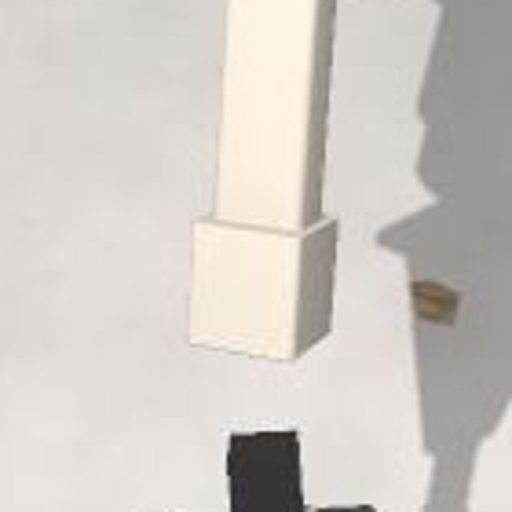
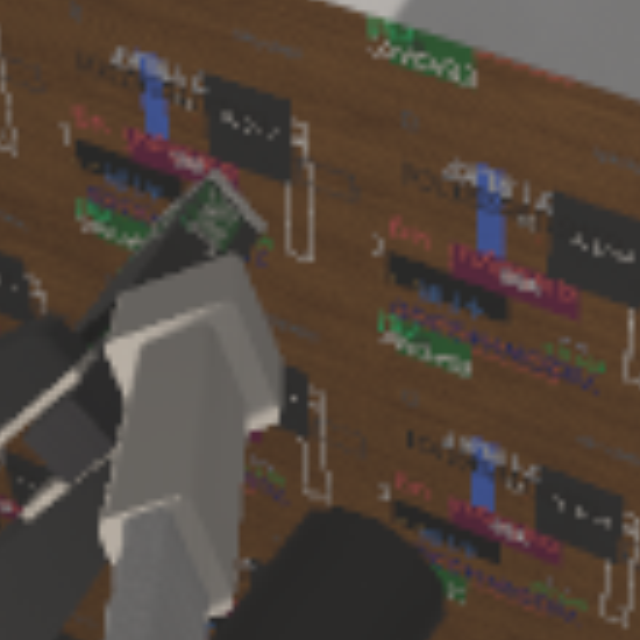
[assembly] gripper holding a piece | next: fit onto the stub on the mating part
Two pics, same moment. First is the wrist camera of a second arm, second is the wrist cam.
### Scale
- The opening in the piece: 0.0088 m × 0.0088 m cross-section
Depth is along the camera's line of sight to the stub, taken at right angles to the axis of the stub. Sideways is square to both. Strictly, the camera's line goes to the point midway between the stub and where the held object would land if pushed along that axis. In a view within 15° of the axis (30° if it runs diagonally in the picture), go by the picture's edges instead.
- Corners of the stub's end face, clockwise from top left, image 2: [21, 438], [70, 396], [116, 447], [67, 488]
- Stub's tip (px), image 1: [262, 445]
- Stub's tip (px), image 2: [68, 442]

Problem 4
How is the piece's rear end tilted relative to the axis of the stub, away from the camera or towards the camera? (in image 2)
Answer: Away
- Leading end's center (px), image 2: [200, 330]
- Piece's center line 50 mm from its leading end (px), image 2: [173, 515]

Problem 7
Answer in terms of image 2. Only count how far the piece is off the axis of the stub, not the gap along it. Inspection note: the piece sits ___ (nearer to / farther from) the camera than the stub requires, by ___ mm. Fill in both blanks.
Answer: Nearer to, 22.3 mm

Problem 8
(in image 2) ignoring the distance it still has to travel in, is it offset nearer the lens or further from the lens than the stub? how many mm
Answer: nearer the lens, 22.3 mm
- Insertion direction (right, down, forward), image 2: [0.10, -0.26, 0.96]
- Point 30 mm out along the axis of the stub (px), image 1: [243, 195]
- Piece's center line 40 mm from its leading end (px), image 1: [279, 36]
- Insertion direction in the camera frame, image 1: [0.05, 0.96, 0.28]
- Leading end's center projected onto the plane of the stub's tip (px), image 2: [207, 318]

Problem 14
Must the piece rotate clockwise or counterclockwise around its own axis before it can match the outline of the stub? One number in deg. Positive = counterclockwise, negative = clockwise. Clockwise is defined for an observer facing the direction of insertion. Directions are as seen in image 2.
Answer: 21
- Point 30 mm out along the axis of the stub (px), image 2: [14, 527]
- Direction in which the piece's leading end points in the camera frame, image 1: [-0.08, 0.96, 0.27]

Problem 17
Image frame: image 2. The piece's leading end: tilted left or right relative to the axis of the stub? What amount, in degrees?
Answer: Left, 7 degrees

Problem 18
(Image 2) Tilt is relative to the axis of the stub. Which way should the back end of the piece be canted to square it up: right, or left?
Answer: It should be canted left.
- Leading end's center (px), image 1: [260, 338]
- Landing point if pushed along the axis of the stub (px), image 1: [263, 378]
